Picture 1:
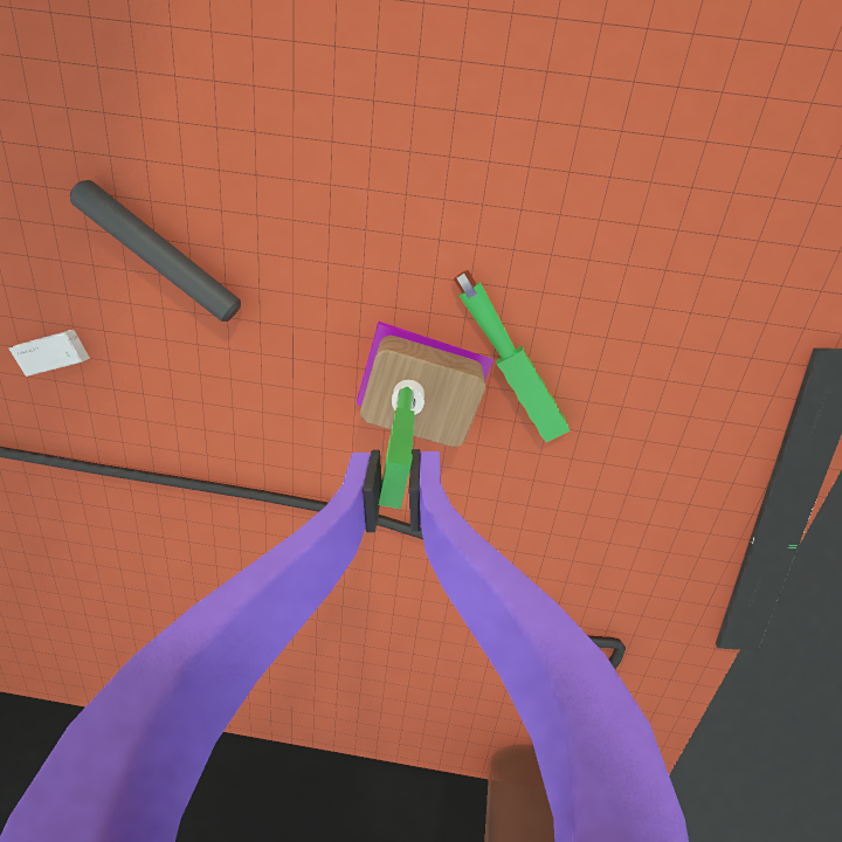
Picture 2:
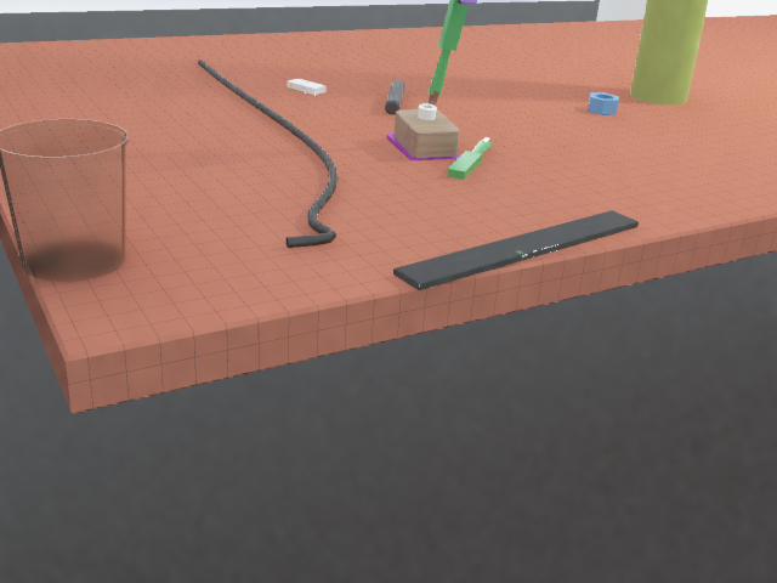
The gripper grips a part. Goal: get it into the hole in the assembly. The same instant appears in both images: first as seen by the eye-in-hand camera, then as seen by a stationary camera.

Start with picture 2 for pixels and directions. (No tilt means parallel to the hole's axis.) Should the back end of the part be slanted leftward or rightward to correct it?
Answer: It should be slanted leftward.
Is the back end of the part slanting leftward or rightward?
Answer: It slants rightward.
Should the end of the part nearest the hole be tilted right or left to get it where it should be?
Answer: right
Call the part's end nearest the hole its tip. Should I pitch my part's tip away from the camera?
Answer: Yes.
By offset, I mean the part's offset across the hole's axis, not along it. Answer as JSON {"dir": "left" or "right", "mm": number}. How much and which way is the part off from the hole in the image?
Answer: {"dir": "right", "mm": 3}
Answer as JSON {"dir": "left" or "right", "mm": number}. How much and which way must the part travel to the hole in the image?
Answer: {"dir": "left", "mm": 3}
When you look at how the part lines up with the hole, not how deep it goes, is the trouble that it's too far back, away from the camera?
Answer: Yes
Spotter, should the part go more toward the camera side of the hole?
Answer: Yes
